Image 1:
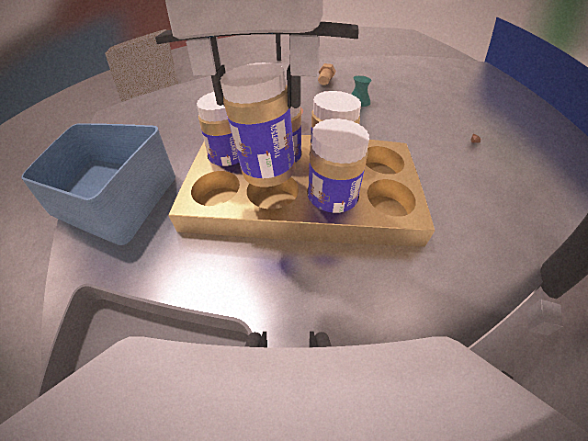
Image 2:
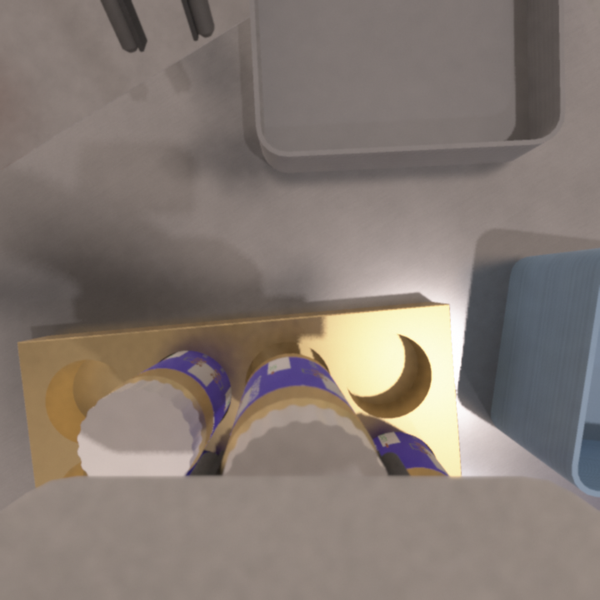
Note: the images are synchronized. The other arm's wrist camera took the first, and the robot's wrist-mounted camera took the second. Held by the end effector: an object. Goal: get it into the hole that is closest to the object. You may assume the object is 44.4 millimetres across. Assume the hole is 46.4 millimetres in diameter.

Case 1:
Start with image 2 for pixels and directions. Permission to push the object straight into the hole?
Not yet. Tilt the object's tail end 3.8 degrees left, pivoting on its leading end. Move the object 1.7 mm left. Then slide it straight in.
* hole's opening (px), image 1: (272, 189)
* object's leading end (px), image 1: (269, 170)
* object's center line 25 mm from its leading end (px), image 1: (264, 146)
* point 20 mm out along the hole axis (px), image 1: (271, 172)
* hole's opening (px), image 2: (288, 384)
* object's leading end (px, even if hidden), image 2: (290, 399)
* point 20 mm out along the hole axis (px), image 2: (287, 396)
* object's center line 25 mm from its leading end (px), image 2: (293, 417)
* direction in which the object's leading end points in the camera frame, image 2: [-0.07, -0.03, 1.00]
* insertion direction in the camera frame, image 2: [0.00, -0.05, 1.00]
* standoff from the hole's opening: 22.1 mm
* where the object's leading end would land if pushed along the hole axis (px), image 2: (291, 386)
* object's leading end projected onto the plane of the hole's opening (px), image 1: (270, 188)
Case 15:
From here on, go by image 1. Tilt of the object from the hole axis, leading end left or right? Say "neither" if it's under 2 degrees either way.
right
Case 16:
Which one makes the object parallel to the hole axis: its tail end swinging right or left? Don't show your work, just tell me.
right
